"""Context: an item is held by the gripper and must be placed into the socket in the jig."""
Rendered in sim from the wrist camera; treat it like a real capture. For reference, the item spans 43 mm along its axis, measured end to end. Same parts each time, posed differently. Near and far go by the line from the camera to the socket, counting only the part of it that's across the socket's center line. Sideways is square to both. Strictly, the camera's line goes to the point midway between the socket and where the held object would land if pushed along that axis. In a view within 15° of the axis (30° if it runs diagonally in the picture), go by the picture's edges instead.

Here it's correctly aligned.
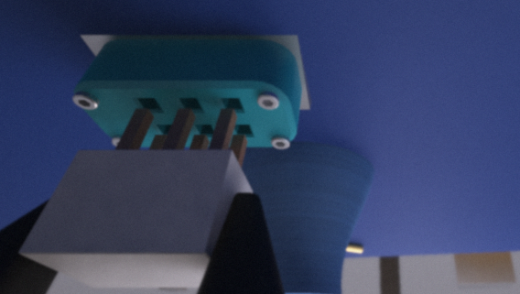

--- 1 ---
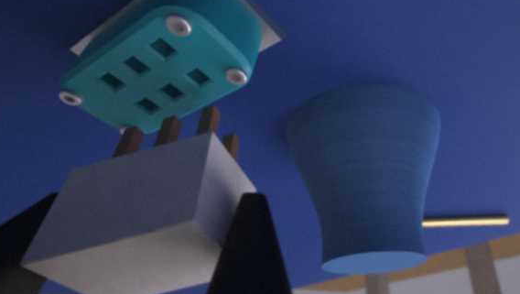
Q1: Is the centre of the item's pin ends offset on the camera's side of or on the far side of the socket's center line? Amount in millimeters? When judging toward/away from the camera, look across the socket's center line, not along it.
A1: 4.9 mm to the far side

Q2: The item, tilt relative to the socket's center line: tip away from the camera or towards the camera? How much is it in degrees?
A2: 10.5° away

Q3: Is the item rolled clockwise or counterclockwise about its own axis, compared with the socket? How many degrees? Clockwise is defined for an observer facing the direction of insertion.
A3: 18.6° clockwise

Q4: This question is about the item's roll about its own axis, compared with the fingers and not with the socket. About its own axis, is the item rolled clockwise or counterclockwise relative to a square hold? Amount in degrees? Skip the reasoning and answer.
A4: 12.6° counterclockwise

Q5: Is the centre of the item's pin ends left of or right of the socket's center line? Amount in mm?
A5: 13.7 mm right

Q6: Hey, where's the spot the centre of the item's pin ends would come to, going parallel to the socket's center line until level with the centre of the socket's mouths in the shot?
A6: (195, 108)

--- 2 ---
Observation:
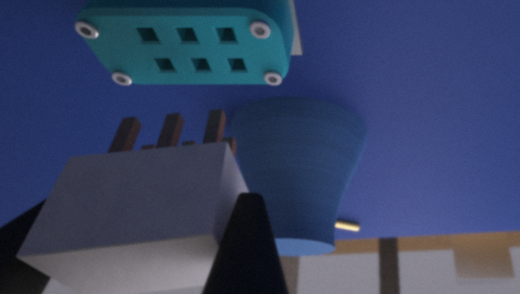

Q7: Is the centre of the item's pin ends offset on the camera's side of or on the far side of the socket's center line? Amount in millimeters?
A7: 9.4 mm to the far side

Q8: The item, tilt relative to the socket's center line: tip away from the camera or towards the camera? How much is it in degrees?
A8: 8.1° away

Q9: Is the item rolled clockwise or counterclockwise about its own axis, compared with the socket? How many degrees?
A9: 0.0°

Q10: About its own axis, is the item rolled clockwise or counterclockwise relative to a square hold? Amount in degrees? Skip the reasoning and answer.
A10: 0.3° counterclockwise

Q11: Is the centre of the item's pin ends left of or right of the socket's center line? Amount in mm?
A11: 5.9 mm right

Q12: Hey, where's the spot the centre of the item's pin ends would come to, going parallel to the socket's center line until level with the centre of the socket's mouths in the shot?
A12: (204, 77)

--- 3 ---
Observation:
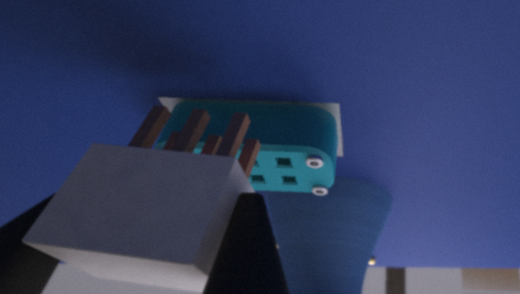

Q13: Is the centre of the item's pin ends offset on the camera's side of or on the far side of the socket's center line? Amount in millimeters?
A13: 21.8 mm to the camera's side

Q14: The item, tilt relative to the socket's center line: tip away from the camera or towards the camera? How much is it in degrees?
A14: 2.4° towards

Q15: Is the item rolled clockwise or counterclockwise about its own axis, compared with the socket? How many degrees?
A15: 1.5° counterclockwise

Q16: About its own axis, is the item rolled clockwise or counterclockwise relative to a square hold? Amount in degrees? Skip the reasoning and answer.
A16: 1.5° counterclockwise

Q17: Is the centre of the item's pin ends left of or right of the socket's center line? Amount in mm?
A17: 16.8 mm left

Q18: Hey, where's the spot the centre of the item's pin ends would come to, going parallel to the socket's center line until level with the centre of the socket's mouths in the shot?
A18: (211, 122)

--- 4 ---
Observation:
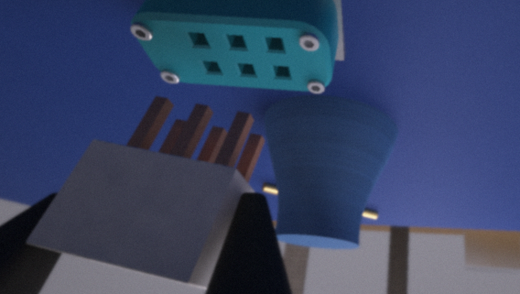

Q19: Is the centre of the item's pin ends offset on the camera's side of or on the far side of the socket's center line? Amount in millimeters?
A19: 2.5 mm to the far side

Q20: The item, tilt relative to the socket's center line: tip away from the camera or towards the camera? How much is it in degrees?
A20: 8.0° towards

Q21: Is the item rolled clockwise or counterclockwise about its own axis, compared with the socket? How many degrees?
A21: 0.2° counterclockwise

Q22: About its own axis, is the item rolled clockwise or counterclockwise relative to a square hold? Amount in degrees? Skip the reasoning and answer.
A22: 0.9° counterclockwise

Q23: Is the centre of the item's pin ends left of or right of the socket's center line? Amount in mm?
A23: 0.9 mm left

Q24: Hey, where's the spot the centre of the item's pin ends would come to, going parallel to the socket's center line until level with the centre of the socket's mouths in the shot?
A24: (236, 60)

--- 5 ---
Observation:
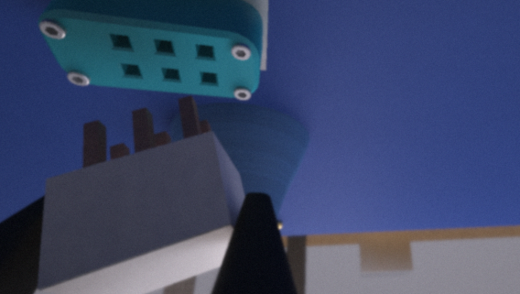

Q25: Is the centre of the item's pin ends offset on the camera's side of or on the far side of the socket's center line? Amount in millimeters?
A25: 1.1 mm to the far side

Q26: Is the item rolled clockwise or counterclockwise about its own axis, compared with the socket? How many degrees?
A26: 13.5° counterclockwise

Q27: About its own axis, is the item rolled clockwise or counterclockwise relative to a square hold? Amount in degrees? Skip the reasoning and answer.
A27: 1.2° clockwise

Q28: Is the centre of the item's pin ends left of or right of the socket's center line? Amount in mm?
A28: 1.7 mm right

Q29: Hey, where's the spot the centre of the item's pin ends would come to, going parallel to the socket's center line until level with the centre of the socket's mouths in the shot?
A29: (171, 66)

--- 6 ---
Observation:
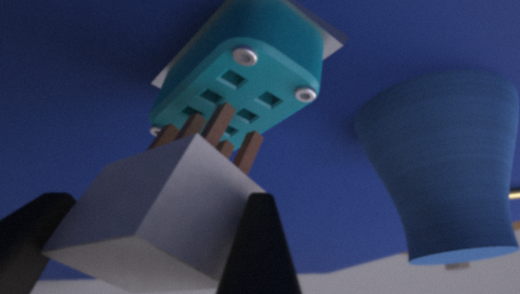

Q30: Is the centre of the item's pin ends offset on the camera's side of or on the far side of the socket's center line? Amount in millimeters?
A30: 4.9 mm to the far side

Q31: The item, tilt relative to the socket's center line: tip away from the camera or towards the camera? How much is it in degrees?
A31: 4.8° away

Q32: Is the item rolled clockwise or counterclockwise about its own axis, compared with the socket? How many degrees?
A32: 13.2° clockwise

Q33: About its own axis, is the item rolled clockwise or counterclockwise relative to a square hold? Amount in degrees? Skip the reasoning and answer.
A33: 28.6° counterclockwise

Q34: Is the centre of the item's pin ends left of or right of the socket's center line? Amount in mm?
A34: 2.4 mm left

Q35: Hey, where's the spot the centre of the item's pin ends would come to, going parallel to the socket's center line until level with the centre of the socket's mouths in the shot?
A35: (218, 113)

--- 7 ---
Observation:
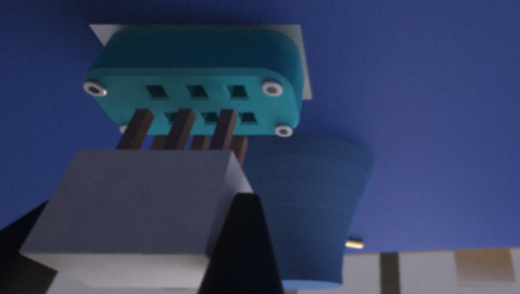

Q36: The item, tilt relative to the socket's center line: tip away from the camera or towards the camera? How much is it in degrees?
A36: 0.1° towards

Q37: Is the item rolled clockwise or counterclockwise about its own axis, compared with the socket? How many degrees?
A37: 0.0°

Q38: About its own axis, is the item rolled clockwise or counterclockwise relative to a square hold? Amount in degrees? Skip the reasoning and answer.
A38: 0.0°

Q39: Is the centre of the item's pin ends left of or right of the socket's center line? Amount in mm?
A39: 0.2 mm left

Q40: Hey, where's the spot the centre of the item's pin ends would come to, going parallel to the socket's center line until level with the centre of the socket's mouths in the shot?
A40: (202, 106)
